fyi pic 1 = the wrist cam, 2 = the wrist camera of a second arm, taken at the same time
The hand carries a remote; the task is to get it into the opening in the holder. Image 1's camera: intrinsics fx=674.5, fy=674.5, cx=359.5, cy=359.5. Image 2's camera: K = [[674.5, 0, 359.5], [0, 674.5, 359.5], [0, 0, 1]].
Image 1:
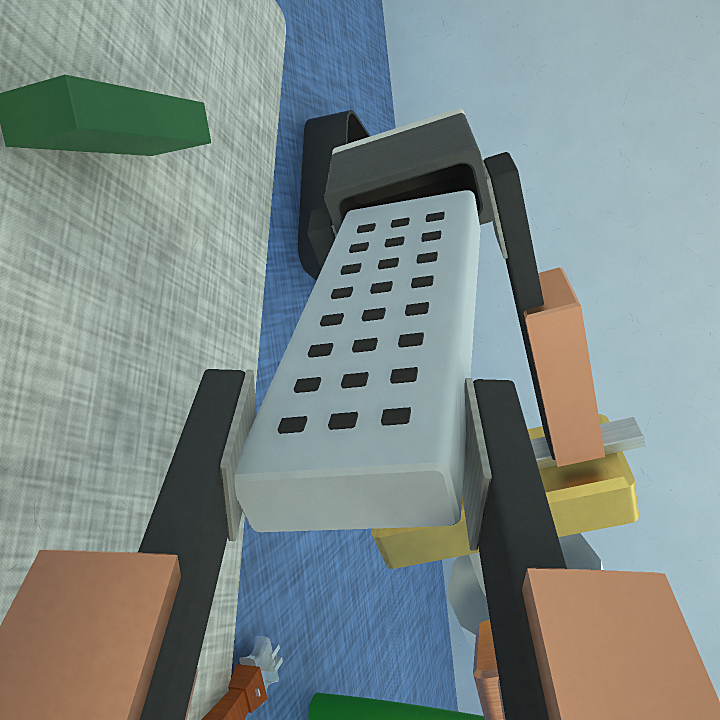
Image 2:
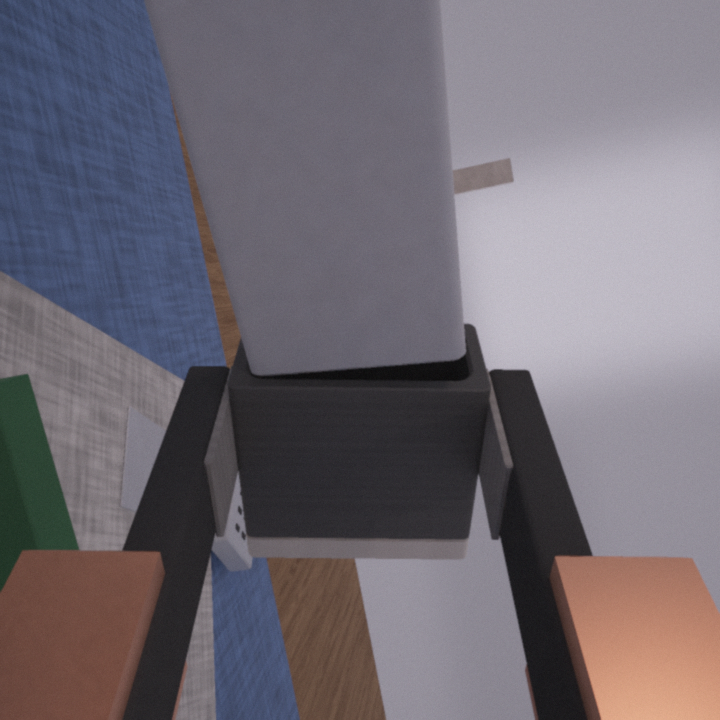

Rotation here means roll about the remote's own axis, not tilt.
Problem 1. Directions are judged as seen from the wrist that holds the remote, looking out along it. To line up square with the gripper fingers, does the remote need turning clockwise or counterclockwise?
clockwise
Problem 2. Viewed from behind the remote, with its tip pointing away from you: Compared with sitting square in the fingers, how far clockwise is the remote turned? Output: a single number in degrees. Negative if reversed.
-16
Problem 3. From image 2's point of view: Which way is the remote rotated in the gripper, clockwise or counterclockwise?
counterclockwise
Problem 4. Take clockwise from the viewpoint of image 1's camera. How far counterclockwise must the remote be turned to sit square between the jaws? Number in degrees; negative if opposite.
-16
